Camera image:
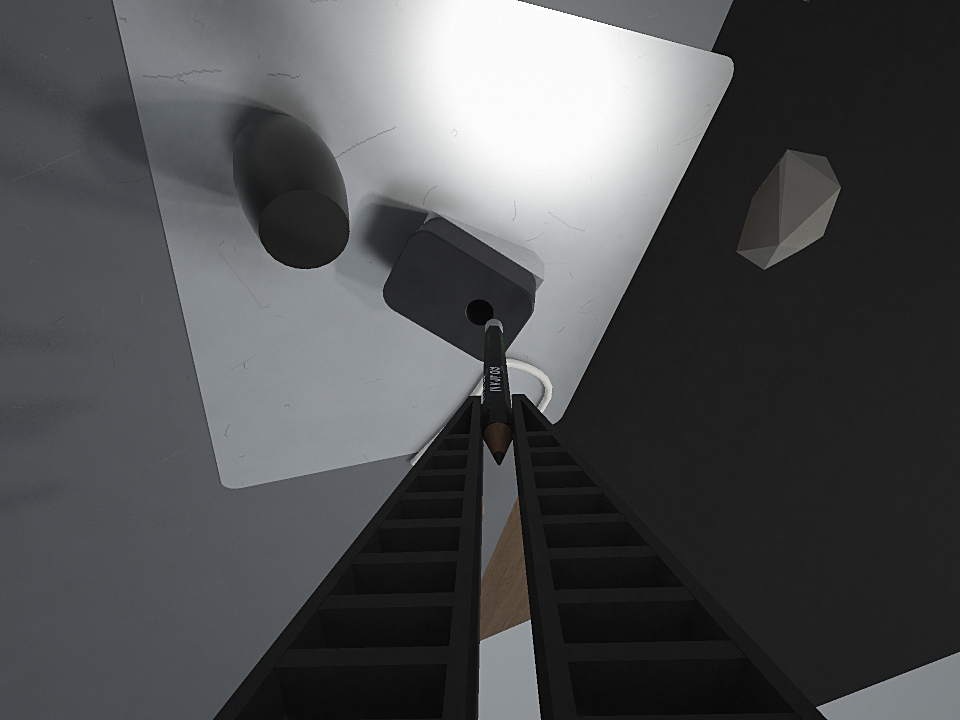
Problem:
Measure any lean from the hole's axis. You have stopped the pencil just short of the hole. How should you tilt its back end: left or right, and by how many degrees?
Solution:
Left, 3°

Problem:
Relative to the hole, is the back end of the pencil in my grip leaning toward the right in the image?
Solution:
Yes

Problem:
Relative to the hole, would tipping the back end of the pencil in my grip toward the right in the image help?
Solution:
No

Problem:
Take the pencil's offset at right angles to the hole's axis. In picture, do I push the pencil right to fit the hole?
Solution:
No

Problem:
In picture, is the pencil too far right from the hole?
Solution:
Yes

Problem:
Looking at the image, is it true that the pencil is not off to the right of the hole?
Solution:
No

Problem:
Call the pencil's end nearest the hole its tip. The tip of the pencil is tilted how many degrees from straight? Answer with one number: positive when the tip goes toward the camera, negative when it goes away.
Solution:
-12°
